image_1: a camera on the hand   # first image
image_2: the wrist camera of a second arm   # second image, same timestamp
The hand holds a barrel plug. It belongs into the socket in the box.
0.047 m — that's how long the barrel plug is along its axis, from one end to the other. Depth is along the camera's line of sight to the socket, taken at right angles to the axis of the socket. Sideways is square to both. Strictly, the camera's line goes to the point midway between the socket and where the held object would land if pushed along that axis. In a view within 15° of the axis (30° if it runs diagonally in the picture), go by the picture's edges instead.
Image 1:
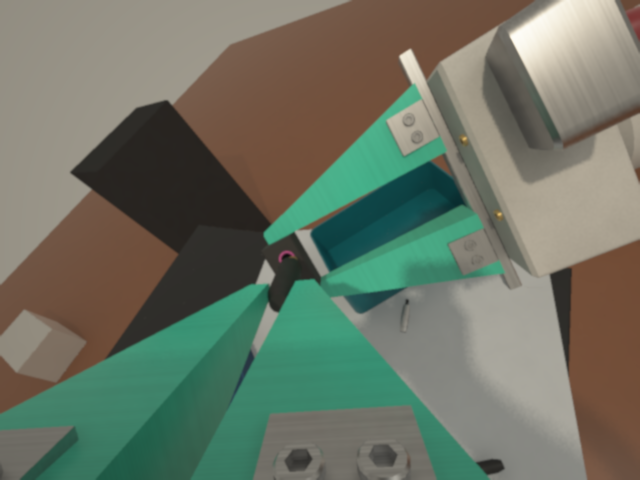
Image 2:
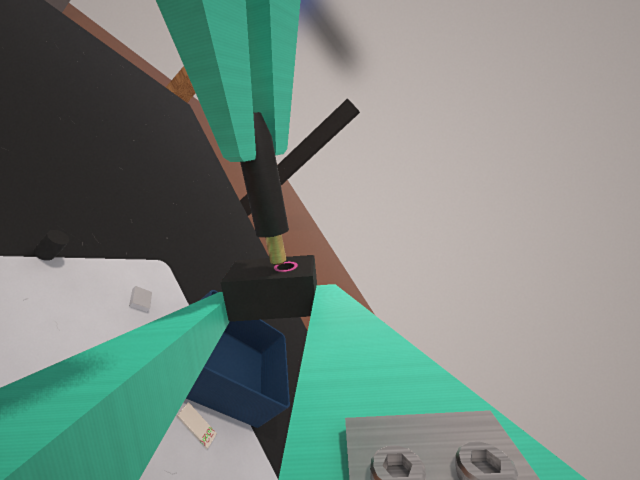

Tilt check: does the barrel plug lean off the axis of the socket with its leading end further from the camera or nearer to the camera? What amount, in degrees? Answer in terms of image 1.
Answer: 3° nearer

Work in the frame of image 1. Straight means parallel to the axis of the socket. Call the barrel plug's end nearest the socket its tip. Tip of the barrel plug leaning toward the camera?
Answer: Yes

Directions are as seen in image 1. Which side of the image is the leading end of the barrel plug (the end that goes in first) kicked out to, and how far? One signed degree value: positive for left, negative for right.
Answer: 2°

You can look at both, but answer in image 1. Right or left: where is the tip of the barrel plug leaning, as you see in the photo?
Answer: left

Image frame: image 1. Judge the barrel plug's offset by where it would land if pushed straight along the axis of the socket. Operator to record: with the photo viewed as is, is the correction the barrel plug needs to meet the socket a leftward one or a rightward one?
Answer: Leftward

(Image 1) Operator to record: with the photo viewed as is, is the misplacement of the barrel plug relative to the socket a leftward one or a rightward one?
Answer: Rightward
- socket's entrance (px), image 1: (287, 258)
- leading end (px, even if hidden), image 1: (292, 260)
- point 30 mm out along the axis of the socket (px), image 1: (277, 277)
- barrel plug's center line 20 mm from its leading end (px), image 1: (288, 275)
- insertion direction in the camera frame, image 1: [0.04, -0.20, 0.98]
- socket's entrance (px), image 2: (285, 266)
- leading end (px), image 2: (278, 262)
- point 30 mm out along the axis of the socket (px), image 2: (274, 180)
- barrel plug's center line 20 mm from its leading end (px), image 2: (267, 205)
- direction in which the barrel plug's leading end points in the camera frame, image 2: [0.14, 0.94, 0.31]
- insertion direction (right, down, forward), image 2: [0.08, 0.94, 0.33]
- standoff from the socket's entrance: 3 mm
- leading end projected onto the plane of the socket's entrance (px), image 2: (279, 270)
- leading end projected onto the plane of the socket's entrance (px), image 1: (293, 259)
